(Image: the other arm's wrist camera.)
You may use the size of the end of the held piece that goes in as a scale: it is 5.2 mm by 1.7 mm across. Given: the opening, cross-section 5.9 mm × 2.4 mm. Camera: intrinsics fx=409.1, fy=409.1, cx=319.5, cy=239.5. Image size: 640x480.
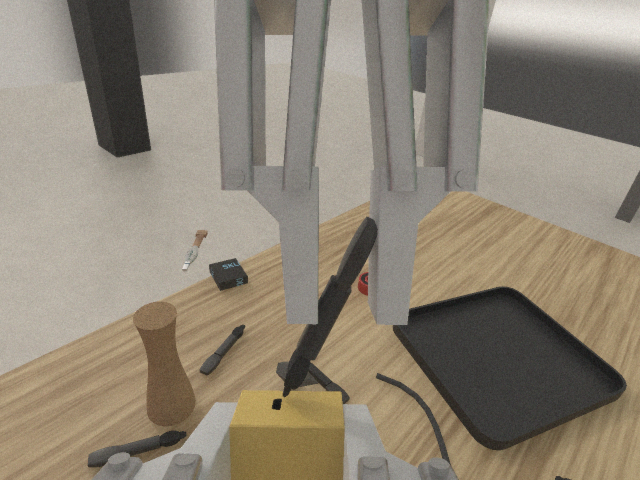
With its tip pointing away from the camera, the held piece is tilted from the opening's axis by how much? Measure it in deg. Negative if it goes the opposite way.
+12
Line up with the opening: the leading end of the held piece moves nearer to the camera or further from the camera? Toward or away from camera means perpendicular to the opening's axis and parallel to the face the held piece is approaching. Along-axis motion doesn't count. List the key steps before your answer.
Tip at (284, 393), opening at (276, 404)
Gap along the axis ≈ 1.6 mm
Pushed straight in, it lands at (284, 398)
Its miss has a component of 5.3 px further from the camera
Scale that way ≈ 1.85 px/mm
Offset = 5.3 / 1.85 = 2.9 mm
=> Nearer
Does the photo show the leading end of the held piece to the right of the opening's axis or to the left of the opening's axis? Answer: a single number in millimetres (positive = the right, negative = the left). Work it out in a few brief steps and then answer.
Tip at (284, 393), opening at (276, 404)
Gap along the axis ≈ 1.6 mm
Pushed straight in, it lands at (284, 398)
Its miss has a component of 7.2 px to the right
Scale that way ≈ 3.25 px/mm
Offset = 7.2 / 3.25 = 2.2 mm
=> +2.2
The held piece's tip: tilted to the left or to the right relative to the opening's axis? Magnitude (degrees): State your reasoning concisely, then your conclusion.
Tip at (284, 393)
50 mm back along its center line: (353, 259)
If it were straight, that would be at (283, 236)
The difference has a component of 67.1 px to the right
At about 3.54 px/mm, that's 67.1 / 3.54 = 19.0 mm
Its back end leans asin(19.0 / 50) = 22° that way, so its tip points to the left
=> 22° left
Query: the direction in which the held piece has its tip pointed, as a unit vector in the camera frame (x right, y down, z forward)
[-0.41, 0.86, 0.32]
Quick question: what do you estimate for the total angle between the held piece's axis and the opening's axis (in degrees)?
25
